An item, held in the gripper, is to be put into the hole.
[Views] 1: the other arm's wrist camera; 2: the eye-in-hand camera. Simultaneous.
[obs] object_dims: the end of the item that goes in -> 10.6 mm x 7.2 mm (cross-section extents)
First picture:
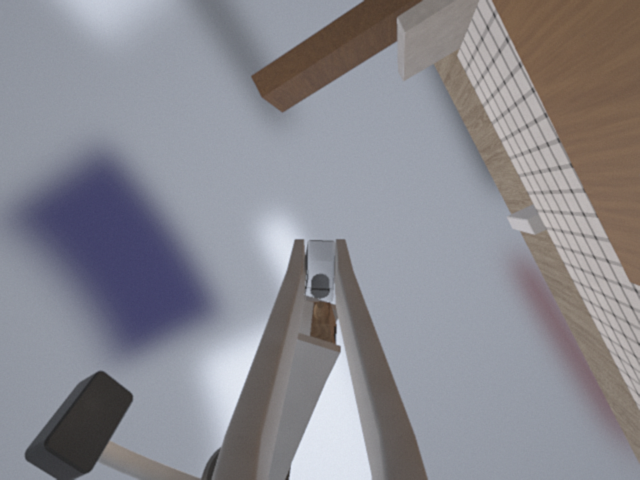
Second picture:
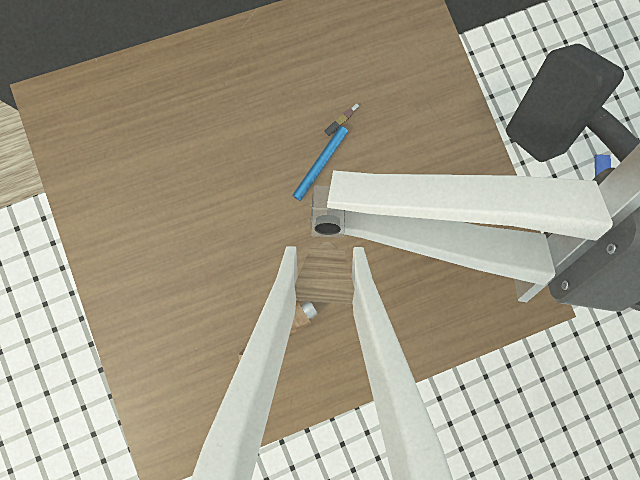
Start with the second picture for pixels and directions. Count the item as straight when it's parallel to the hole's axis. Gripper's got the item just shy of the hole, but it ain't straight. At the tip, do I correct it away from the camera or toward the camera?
Away
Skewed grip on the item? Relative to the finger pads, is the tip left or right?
Right
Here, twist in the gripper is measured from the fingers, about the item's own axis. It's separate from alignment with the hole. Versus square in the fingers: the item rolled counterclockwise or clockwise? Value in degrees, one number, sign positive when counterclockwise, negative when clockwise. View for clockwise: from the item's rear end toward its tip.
0
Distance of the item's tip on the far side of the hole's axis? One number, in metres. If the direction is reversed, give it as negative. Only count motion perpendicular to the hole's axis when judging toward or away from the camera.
0.0004
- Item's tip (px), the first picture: x=320, y=304
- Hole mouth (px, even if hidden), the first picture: x=320, y=290
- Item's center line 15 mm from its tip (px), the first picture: x=321, y=326
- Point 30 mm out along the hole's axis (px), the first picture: x=319, y=335
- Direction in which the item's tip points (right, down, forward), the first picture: [-0.04, -0.85, -0.53]
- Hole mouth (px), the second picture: x=327, y=229
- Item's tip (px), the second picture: x=327, y=243
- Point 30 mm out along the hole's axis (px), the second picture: x=324, y=282
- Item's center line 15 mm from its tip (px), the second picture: x=325, y=271
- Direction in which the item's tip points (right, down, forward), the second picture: [0.07, -0.84, 0.54]
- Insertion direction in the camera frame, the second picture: [0.05, -0.81, 0.58]
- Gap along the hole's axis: 0.0086 m
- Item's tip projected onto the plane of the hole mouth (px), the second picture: x=328, y=229
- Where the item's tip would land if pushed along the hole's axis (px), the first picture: x=320, y=290
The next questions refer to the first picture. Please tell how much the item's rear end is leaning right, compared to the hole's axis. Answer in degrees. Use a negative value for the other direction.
3
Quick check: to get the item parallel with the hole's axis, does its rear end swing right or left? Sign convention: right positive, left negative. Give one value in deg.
-3
